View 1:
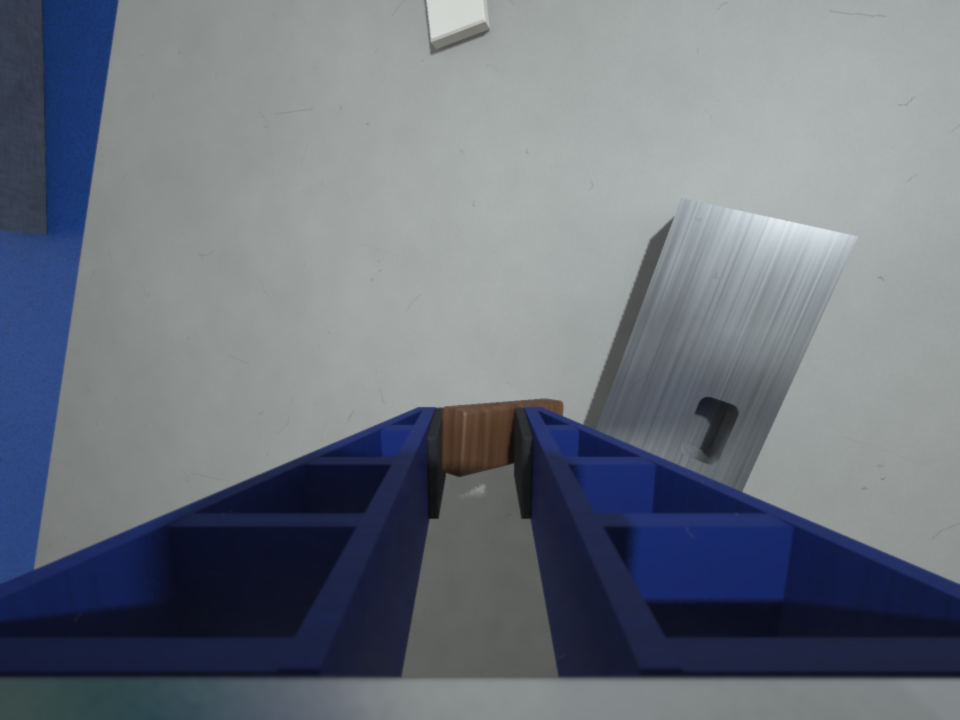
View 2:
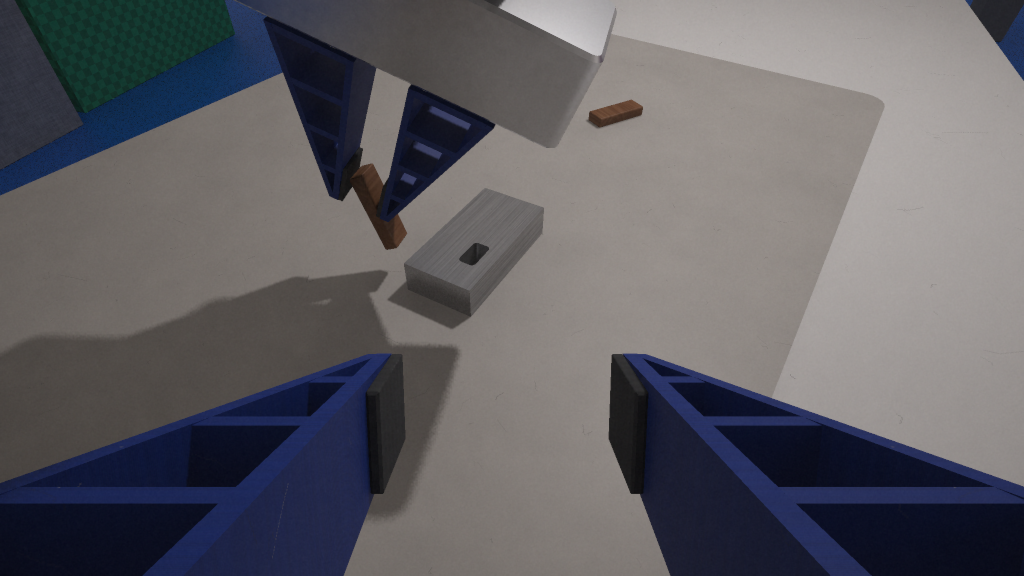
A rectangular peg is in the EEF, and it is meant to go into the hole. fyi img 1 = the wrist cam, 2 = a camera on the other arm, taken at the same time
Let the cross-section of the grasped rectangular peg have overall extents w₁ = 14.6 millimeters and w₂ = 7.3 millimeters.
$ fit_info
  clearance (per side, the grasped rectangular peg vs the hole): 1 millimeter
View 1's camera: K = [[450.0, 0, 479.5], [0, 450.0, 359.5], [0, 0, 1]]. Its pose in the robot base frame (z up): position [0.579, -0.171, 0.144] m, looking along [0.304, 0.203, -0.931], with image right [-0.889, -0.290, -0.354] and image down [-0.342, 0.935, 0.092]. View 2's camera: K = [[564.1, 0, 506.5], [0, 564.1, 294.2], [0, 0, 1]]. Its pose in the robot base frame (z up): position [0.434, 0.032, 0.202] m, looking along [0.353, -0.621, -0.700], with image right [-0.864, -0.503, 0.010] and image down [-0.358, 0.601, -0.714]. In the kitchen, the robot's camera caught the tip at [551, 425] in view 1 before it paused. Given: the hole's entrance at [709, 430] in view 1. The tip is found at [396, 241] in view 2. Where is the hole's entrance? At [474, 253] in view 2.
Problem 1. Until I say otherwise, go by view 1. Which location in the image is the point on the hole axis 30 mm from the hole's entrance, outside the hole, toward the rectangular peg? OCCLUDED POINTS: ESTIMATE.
[727, 467]
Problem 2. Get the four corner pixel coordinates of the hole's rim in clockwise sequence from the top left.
[702, 394], [741, 407], [715, 467], [678, 452]
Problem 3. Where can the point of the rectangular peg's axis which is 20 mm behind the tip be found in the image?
[508, 432]
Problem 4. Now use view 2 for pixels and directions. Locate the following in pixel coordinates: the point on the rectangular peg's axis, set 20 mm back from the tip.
[379, 207]
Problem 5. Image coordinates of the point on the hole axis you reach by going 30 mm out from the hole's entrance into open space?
[472, 204]
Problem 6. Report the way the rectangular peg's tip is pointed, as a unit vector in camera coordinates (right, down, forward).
[0.32, 0.78, 0.53]
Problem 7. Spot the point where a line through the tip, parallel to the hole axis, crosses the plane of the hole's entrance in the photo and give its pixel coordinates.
[397, 244]
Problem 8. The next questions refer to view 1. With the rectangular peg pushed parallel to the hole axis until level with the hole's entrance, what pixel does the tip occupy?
[552, 423]
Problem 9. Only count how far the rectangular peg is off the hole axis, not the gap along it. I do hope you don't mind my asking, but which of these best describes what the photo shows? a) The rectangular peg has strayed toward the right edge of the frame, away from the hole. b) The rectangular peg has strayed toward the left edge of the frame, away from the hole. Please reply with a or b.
b
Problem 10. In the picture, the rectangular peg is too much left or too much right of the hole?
Too much left
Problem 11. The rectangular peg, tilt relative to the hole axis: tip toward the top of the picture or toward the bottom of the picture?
down
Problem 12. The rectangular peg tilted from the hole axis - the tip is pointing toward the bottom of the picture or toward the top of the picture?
down
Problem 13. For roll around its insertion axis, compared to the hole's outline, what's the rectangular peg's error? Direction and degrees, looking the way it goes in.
Counterclockwise 17°
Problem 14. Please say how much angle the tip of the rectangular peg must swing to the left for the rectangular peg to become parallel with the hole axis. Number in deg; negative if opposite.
21
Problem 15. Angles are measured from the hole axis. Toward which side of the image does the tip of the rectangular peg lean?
Right
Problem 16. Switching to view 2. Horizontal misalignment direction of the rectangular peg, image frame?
left
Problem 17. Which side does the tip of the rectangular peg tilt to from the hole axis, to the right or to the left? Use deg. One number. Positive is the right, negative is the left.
17
